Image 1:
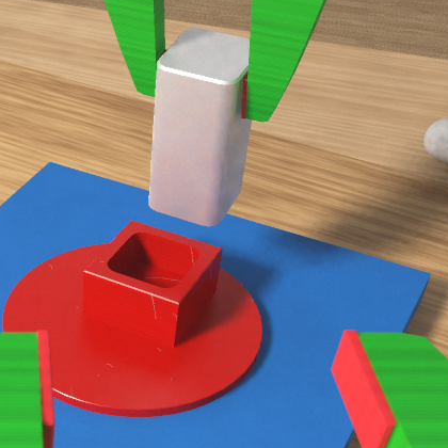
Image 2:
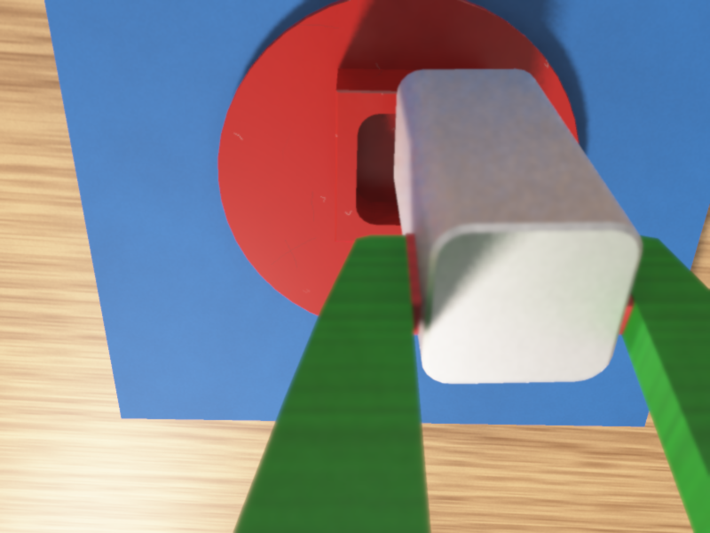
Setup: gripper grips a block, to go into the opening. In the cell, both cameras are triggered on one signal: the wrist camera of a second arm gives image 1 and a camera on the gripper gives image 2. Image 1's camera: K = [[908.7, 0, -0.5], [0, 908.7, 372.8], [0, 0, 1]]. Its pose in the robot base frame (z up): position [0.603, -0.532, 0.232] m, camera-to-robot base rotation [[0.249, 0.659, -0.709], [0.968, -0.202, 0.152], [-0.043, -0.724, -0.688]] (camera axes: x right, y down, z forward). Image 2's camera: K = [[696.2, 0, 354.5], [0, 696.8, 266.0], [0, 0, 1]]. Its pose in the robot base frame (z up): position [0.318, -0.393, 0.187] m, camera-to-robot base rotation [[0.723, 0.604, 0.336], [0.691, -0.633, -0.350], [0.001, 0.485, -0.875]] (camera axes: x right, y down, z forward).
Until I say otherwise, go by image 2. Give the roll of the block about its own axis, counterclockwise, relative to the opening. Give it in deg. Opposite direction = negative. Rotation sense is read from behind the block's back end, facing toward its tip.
1.2
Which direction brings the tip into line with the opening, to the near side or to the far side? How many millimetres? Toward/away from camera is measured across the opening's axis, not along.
11.7 mm to the far side
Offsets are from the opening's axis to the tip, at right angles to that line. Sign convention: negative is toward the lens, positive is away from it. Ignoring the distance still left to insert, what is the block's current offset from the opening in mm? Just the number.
-11.7
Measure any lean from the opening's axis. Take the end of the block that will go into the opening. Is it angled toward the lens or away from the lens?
Toward the lens
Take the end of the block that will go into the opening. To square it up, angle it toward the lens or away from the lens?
Away from the lens
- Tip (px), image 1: [194, 197]
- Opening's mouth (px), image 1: [153, 259]
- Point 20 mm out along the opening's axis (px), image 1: [158, 210]
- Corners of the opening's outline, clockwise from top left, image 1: [136, 229], [204, 250], [172, 291], [102, 267]
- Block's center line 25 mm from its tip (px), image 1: [201, 135]
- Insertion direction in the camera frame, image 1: [0.04, 0.72, 0.69]
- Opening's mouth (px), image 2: [415, 172]
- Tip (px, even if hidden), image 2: [462, 134]
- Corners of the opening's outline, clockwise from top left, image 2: [357, 113], [480, 115], [468, 226], [355, 224]
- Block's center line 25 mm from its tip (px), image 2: [486, 200]
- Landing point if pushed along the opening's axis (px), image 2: [450, 106]
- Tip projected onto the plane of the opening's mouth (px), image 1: [189, 242]
